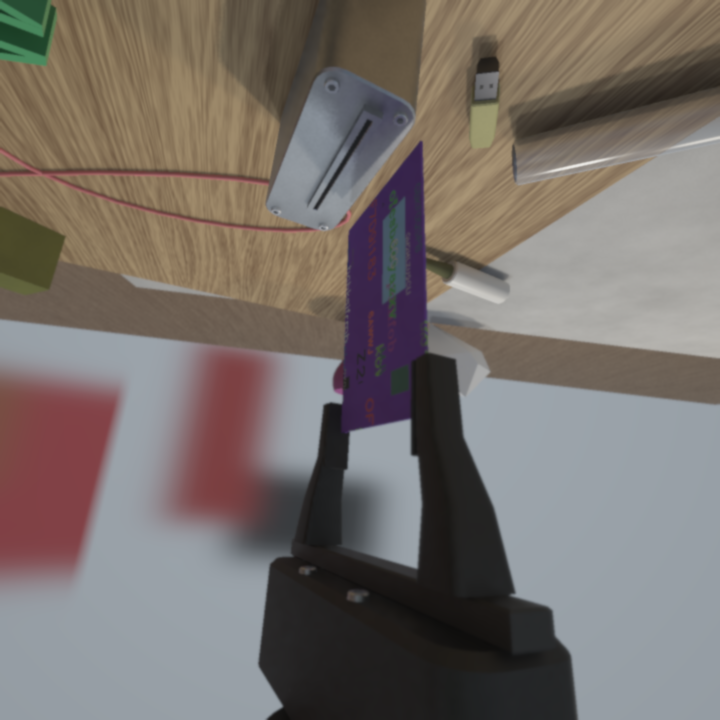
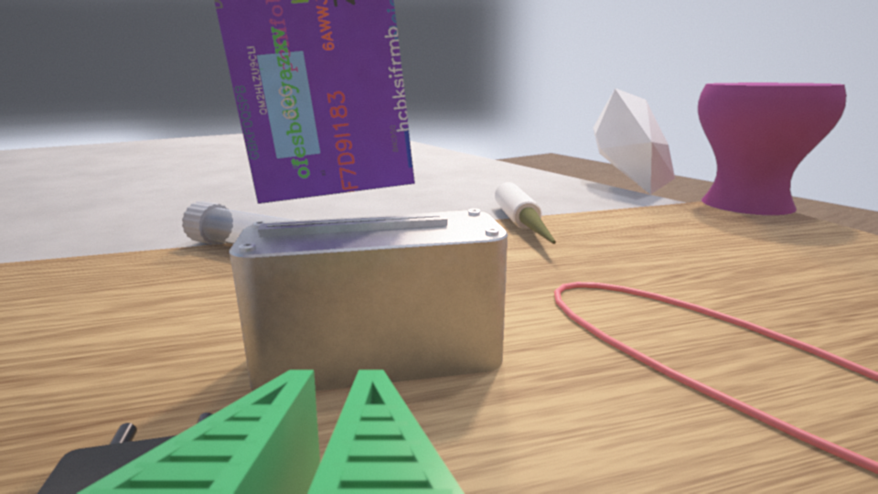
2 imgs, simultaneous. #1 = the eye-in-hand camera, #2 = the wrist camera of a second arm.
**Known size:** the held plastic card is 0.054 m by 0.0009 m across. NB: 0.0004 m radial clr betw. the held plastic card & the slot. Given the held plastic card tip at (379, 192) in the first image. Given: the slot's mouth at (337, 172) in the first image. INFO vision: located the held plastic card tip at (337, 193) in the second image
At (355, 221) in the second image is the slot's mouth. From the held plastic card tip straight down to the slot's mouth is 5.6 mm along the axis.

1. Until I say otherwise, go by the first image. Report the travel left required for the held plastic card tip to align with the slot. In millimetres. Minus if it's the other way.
16.3
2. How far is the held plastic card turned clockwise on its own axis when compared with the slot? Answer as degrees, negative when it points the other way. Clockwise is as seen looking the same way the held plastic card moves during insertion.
1.5
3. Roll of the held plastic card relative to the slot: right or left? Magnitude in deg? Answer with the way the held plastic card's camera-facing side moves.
Right, 1.5 degrees
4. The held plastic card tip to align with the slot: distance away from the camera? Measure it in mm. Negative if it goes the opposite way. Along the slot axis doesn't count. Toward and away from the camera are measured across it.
-0.2
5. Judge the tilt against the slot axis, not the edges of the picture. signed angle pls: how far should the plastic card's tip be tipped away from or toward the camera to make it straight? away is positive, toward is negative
-3.6°
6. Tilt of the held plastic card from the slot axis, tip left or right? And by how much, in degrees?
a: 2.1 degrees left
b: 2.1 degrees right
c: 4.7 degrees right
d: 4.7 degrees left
d
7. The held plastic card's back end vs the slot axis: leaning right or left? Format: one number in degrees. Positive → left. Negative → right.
-4.7
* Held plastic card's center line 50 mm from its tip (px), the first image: (378, 318)
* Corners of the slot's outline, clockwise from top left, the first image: (366, 120), (371, 123), (317, 209), (313, 208)
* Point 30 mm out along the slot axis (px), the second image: (349, 125)
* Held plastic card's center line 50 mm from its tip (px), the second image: (312, 38)
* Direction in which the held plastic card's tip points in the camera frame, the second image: [0.10, 0.95, 0.29]
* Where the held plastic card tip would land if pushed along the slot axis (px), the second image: (339, 209)
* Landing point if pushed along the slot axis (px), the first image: (381, 179)
